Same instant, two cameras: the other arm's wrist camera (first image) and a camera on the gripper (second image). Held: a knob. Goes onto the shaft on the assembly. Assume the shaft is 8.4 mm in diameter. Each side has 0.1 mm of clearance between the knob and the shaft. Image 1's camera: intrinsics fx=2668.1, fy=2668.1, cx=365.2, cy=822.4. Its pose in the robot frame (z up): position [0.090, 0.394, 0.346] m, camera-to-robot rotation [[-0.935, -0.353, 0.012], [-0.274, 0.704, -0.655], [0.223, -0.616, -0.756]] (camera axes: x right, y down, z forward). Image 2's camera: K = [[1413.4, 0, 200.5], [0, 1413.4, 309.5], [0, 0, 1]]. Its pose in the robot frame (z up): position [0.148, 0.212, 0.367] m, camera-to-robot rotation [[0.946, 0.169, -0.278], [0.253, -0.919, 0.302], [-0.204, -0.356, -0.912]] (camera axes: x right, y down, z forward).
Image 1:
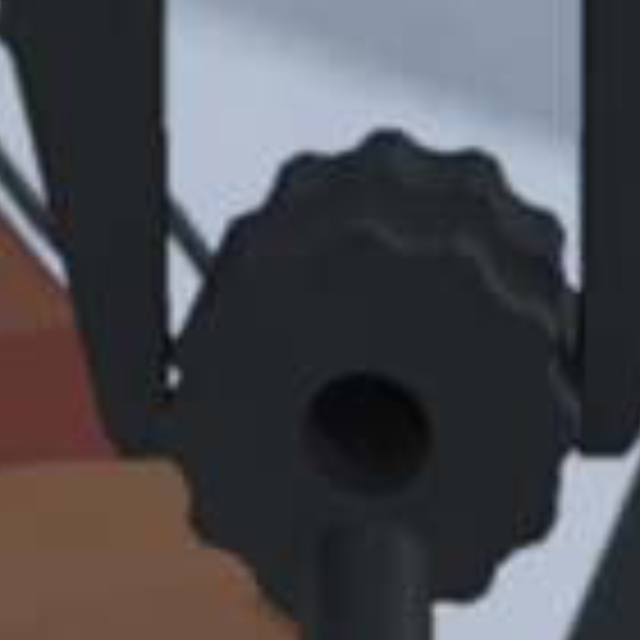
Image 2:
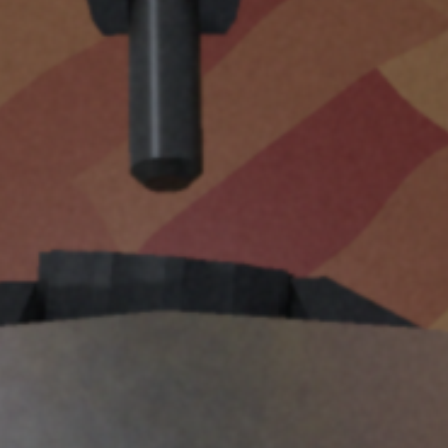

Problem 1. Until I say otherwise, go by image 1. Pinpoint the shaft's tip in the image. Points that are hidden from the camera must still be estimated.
(365, 555)

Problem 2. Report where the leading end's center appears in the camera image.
(366, 435)

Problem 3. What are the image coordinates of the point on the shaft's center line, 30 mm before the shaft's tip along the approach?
(365, 282)

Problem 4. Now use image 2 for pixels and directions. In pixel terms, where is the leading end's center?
(167, 263)

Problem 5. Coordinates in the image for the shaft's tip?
(166, 184)

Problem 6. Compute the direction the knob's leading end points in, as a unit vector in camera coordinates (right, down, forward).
[0.08, -1.00, 0.03]

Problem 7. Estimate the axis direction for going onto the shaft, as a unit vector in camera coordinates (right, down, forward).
[-0.02, -0.96, 0.29]

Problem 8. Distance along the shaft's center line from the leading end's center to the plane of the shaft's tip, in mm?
10 mm

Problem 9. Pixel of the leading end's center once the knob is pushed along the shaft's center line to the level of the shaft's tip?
(166, 178)

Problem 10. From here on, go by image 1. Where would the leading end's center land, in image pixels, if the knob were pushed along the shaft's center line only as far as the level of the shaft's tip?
(366, 532)

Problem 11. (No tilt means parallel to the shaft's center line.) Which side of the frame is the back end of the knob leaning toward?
Right

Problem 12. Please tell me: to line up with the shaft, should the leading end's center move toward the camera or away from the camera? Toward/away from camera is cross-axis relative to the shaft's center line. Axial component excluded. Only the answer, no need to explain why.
away

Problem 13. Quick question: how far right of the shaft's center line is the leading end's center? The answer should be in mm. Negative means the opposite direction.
0

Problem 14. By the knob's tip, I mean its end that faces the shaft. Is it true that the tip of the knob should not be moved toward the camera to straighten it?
Yes

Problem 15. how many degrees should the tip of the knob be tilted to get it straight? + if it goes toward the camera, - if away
-15°
